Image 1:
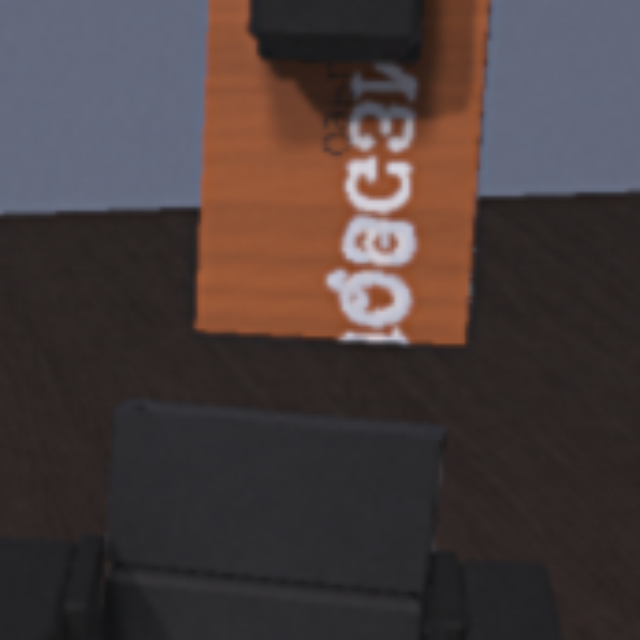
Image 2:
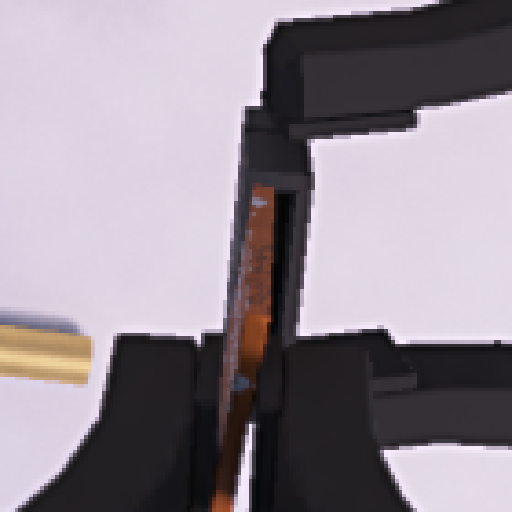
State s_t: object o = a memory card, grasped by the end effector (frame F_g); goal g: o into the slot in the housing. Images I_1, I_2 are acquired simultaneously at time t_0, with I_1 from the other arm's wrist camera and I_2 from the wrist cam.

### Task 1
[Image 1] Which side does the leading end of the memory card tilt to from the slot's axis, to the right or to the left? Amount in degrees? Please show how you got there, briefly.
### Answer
Leading end at (329, 338)
20 mm back along its center line: (342, 107)
If it were straight, that would be at (348, 108)
The difference has a component of 6.1 px to the left
At about 11.63 px/mm, that's 6.1 / 11.63 = 0.5 mm
Its back end leans asin(0.5 / 20) = 1° that way, so its leading end points to the right
Final answer: Right, 1°
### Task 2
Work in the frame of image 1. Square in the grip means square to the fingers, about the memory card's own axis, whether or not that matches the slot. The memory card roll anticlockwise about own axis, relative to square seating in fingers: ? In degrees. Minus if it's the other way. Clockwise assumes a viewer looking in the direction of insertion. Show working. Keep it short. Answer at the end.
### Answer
Across its leading end, its midline runs from (198, 330) to (465, 345)
Square in the fingers, that would run from (196, 331) to (466, 344)
So it's rolled about 5° clockwise
Final answer: -5
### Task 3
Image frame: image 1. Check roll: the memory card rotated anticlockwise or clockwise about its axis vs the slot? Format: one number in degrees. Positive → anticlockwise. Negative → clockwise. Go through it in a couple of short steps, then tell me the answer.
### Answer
Across its leading end, its midline runs from (198, 330) to (465, 345)
Matched to the slot, that would run from (196, 331) to (466, 345)
So it's rolled about 4° clockwise
Final answer: -4
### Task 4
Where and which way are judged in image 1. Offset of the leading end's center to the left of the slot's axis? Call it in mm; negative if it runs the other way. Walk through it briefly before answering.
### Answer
Leading end at (329, 338), slot at (279, 418)
Gap along the axis ≈ 7.2 mm
Pushed straight in, it lands at (323, 417)
Its miss has a component of 43.3 px to the right
Scale that way ≈ 11.21 px/mm
Offset = 43.3 / 11.21 = 3.9 mm
Final answer: -3.9
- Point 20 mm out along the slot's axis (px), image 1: (297, 191)
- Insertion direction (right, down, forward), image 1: [-0.05, 0.96, 0.29]
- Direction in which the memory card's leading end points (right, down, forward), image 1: [-0.03, 0.97, 0.25]
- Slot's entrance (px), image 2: (267, 302)
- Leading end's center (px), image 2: (245, 294)
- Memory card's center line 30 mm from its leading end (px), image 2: (236, 425)
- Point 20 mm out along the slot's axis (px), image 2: (271, 378)
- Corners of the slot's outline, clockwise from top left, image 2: (266, 192), (291, 194), (268, 407), (244, 405)
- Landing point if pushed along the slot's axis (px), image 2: (245, 269)
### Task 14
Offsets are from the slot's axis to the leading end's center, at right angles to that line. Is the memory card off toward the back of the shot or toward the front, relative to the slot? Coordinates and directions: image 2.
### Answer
Toward the front
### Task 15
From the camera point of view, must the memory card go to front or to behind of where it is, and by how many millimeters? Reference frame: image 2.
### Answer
To behind, 3.9 mm
